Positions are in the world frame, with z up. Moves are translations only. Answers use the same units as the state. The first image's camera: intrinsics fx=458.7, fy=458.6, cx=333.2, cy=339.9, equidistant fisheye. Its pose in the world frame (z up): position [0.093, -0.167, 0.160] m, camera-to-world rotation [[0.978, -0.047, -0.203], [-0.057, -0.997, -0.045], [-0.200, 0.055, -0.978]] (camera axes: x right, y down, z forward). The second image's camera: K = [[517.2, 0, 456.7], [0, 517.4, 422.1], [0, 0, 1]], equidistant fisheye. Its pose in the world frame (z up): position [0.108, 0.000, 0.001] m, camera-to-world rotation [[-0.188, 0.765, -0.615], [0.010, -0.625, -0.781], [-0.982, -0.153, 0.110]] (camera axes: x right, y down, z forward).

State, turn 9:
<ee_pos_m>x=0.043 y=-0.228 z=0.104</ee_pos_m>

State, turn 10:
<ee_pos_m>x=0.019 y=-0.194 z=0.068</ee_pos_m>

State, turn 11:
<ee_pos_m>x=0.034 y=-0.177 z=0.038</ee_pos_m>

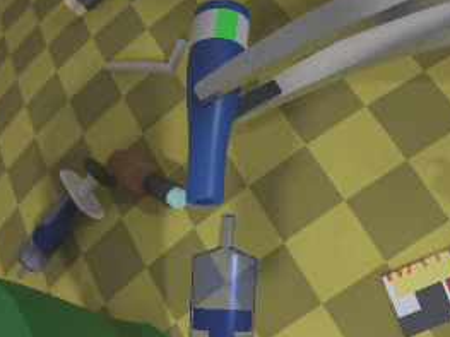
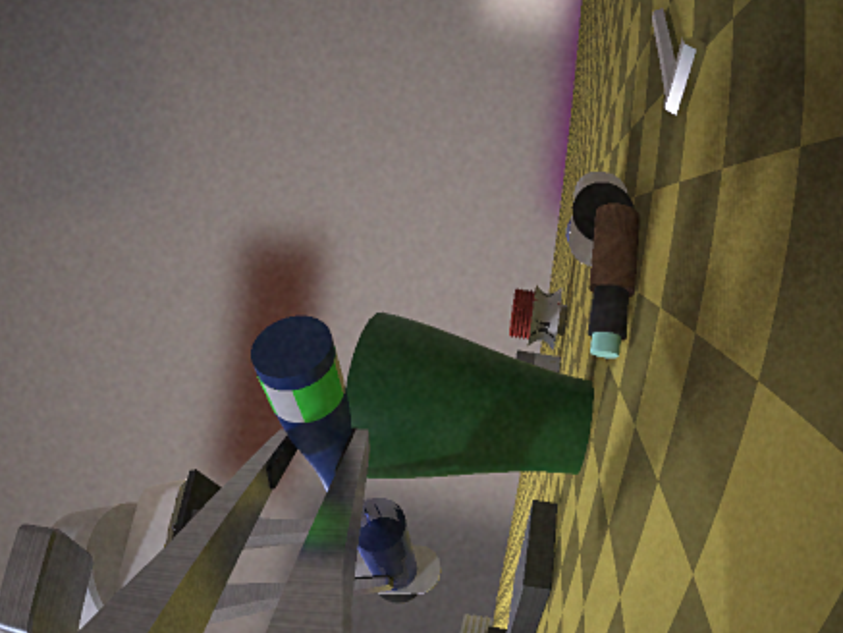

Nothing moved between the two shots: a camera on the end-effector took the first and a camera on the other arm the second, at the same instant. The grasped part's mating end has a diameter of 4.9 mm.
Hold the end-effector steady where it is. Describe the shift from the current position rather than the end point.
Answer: x=0.000 y=0.000 z=0.000
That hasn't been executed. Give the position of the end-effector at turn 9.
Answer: x=0.043 y=-0.228 z=0.104
